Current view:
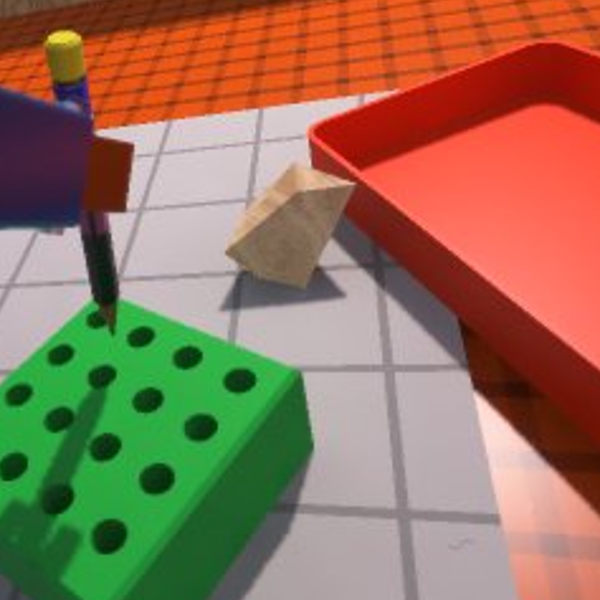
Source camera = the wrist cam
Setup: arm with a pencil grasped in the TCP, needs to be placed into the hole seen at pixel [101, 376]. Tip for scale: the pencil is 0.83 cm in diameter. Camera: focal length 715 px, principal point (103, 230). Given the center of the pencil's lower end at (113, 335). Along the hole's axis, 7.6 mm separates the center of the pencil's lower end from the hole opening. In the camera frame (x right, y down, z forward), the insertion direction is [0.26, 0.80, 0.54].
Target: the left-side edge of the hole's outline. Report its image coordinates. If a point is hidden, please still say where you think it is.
(87, 381)
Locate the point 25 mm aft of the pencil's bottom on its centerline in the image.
(103, 275)
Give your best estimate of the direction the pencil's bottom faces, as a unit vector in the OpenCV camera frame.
[0.13, 0.77, 0.62]
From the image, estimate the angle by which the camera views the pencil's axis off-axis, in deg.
43.0
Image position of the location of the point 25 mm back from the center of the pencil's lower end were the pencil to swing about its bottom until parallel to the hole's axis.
(91, 272)
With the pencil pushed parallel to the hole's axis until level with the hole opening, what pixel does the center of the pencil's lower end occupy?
(119, 352)
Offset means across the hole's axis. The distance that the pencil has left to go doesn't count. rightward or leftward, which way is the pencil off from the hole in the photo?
rightward
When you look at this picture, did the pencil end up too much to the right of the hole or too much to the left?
right
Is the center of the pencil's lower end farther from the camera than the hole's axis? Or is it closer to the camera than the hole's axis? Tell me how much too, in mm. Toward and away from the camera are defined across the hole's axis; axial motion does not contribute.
6.9 mm farther
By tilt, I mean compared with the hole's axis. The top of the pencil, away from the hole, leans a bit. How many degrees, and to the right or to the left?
6.6° to the right
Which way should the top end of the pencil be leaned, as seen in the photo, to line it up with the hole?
Left
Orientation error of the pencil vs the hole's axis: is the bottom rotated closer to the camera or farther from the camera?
Farther
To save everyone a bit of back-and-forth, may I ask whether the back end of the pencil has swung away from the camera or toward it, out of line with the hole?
Toward
